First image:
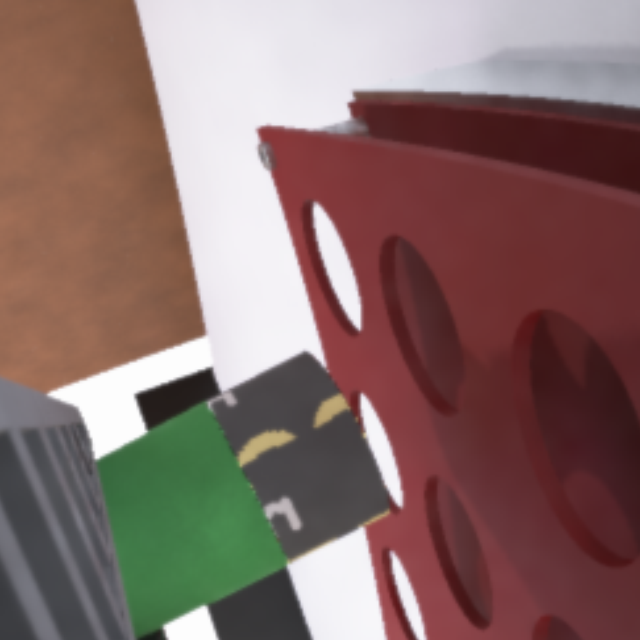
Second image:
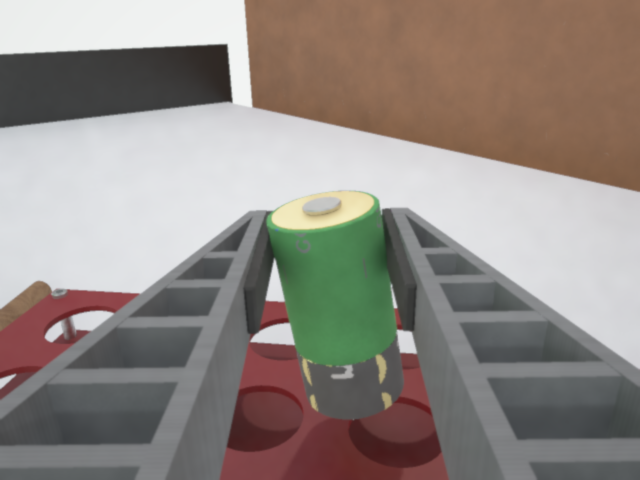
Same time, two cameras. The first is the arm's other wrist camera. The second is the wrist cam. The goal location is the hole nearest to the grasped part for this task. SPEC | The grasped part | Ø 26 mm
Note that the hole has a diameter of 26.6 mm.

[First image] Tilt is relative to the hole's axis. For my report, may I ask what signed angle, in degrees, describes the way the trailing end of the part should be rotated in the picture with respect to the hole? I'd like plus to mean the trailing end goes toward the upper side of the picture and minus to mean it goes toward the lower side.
+8.1°
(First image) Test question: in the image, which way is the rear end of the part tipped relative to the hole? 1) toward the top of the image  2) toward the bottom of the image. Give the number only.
2
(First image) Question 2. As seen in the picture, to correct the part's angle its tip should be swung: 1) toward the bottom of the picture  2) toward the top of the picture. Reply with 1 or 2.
1
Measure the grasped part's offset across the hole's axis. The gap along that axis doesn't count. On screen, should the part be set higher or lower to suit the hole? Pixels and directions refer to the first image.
higher
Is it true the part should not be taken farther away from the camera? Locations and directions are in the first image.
Yes
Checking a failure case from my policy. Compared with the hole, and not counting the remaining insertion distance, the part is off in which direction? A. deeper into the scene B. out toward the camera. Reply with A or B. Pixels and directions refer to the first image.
A
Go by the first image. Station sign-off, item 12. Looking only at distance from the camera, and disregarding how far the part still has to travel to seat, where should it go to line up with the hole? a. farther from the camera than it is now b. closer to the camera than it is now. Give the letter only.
b
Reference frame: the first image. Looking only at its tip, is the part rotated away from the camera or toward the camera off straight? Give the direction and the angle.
Toward the camera, 2.8°
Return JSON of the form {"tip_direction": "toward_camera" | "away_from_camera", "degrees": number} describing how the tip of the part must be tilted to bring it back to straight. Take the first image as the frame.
{"tip_direction": "away_from_camera", "degrees": 2.8}
